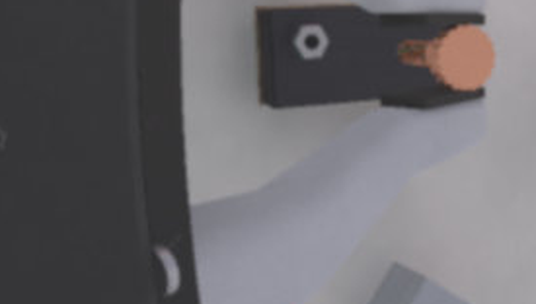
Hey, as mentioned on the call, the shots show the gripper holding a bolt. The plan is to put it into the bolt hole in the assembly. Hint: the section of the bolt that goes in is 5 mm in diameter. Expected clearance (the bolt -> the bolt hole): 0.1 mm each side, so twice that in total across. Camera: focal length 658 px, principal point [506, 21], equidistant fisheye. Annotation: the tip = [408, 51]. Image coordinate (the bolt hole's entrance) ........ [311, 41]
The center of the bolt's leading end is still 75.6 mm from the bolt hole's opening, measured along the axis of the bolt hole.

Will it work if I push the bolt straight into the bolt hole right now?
Yes. It's lined up and straight, so push it straight in.
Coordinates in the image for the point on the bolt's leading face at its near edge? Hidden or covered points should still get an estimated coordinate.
[397, 50]
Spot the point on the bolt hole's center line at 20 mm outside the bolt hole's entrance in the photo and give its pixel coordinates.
[330, 43]
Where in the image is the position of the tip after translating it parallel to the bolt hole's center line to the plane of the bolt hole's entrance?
[311, 41]
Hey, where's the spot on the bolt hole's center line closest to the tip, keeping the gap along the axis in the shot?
[408, 51]
